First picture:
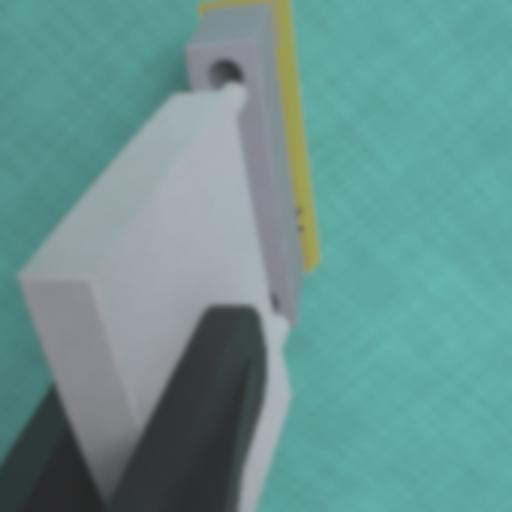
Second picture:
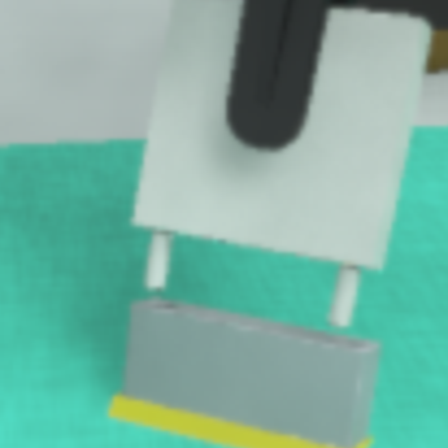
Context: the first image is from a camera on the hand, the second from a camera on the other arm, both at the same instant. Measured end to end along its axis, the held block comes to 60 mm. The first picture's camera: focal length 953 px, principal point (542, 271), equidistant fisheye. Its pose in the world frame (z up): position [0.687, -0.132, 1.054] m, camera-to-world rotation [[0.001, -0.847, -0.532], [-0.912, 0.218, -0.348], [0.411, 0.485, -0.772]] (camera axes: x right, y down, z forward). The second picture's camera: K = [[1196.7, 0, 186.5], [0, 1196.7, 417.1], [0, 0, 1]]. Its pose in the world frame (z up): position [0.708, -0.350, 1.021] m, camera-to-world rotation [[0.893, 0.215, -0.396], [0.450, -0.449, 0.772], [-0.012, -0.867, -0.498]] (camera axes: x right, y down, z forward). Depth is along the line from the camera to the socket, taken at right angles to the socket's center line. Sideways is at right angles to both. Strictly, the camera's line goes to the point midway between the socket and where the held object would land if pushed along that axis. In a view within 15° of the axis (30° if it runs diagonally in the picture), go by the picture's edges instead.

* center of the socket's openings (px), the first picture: (242, 198)
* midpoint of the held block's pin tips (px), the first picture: (256, 216)
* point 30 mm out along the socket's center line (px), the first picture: (218, 300)
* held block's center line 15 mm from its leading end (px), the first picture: (230, 265)
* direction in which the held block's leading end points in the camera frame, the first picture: [0.00, -0.52, 0.85]
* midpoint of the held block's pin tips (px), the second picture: (242, 307)
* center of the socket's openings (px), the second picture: (253, 322)
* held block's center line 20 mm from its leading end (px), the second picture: (261, 211)
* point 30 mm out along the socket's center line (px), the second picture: (271, 177)
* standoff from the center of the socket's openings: 0.31 cm
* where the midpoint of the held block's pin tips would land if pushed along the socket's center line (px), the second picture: (240, 322)
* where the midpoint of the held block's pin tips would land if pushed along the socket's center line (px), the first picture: (258, 207)

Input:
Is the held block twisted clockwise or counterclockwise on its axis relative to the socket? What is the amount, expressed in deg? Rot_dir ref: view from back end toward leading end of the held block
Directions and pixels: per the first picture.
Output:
1° counterclockwise

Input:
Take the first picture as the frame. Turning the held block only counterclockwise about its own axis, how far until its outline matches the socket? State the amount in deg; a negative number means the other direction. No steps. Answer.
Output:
-1

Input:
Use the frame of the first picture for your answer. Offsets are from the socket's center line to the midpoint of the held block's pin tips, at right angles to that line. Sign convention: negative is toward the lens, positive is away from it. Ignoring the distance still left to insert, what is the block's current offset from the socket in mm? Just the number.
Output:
1.0

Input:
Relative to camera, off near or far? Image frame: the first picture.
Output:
Far

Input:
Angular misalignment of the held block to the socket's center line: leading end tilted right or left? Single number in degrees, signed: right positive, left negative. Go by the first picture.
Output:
9

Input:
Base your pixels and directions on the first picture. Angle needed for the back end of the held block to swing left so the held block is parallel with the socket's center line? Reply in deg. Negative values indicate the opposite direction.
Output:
-9

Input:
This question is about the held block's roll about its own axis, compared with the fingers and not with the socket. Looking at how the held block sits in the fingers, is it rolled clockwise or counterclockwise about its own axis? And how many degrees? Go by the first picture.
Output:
1° counterclockwise

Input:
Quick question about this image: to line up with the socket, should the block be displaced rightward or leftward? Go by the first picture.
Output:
It should be displaced leftward.

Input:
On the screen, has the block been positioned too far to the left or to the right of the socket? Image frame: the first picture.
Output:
It has been positioned too far to the right.
